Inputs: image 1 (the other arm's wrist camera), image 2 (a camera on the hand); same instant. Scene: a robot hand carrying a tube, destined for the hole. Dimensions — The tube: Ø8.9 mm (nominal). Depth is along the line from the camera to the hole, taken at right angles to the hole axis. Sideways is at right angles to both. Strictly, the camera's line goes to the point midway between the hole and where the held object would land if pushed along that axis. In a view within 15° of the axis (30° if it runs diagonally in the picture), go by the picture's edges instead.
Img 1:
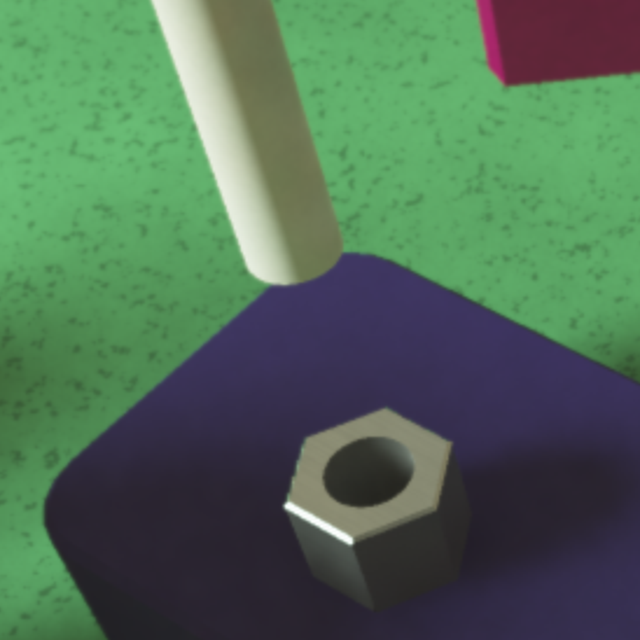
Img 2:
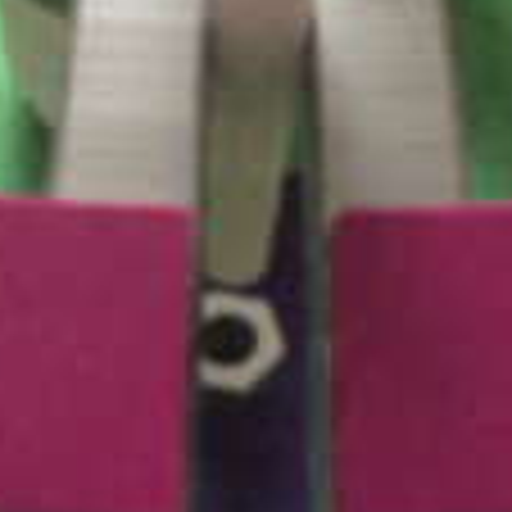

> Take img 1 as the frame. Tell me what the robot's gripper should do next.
It's lined up and straight, so guide it straight in.
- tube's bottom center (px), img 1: [294, 250]
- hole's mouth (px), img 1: [368, 471]
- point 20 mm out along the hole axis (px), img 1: [325, 344]
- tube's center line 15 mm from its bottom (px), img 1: [253, 123]
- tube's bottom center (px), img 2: [233, 256]
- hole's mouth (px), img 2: [227, 339]
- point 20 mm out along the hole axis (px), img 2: [229, 291]
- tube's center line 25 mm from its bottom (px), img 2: [243, 167]
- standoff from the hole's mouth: 33 mm
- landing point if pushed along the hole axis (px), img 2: [229, 340]
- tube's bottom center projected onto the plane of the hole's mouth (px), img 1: [369, 469]
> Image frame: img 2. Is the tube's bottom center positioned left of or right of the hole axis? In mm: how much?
0 mm
